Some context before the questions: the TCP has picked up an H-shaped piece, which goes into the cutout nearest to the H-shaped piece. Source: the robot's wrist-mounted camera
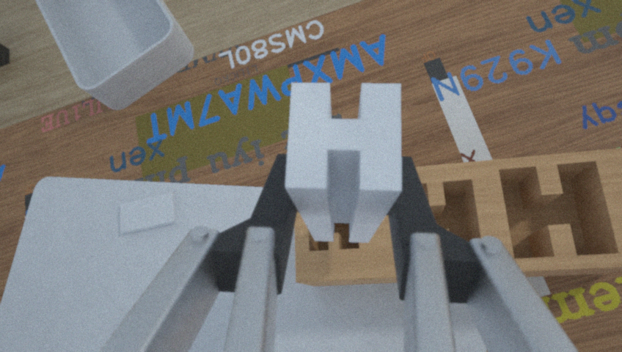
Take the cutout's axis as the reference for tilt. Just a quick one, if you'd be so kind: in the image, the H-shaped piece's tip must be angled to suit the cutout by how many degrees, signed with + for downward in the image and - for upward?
+2°
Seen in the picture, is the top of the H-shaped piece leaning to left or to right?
right
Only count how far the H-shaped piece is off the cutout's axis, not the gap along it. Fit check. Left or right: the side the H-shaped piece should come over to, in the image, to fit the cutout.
Left
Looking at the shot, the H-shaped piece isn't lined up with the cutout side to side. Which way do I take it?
Left
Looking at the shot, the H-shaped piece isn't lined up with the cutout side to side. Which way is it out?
Right
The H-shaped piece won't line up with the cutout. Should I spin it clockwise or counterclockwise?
Spin it 5° counterclockwise.
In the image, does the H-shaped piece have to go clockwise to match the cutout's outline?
No.
